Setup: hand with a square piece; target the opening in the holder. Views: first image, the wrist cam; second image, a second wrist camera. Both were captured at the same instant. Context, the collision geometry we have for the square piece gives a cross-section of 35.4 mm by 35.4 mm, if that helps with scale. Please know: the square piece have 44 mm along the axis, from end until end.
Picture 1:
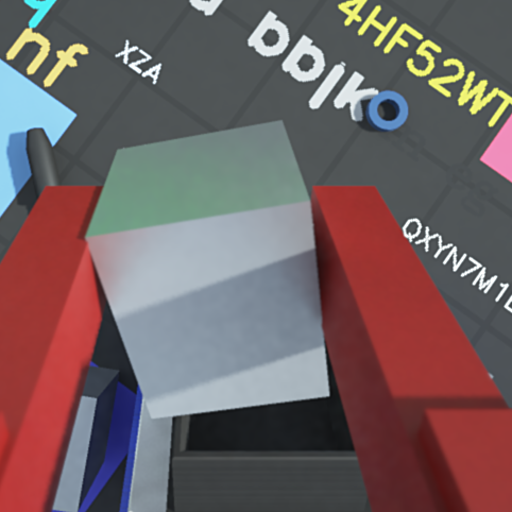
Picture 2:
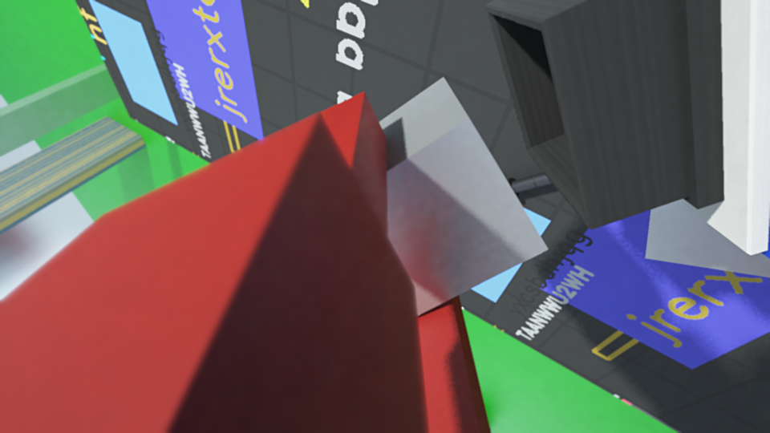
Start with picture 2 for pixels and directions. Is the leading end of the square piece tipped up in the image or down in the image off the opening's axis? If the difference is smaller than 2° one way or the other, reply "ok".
up

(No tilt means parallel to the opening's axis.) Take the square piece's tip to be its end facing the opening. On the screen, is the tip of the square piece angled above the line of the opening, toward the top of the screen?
Yes

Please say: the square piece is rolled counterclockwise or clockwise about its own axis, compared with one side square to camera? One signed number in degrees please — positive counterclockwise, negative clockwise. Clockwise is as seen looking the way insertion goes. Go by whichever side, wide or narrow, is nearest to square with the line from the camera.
-26

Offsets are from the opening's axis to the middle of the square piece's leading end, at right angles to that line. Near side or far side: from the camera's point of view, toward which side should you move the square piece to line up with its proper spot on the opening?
Near side

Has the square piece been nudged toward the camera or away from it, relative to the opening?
Away from it

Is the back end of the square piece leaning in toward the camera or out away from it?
away

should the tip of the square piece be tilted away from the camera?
yes

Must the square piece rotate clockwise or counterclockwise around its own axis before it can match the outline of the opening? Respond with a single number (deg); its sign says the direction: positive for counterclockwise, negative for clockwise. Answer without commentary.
0
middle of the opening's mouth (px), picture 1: (265,380)
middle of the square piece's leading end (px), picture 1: (235,344)
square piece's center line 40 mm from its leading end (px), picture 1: (200,187)
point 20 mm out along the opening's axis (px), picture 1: (270,315)
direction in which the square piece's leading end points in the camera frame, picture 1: [0.19, 0.84, 0.52]
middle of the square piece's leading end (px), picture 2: (491,156)
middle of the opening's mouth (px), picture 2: (532,107)
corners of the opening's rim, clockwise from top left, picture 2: (489,16), (540,35), (582,214), (527,148)
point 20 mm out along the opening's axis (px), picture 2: (446,143)
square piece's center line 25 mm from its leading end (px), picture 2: (403,209)
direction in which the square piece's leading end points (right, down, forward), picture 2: [0.82, -0.50, -0.30]
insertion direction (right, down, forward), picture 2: [0.91, -0.35, -0.22]
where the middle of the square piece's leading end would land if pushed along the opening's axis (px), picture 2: (539,136)
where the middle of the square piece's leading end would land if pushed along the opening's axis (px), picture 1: (233,380)

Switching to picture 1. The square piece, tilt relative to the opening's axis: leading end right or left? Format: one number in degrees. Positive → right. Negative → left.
11
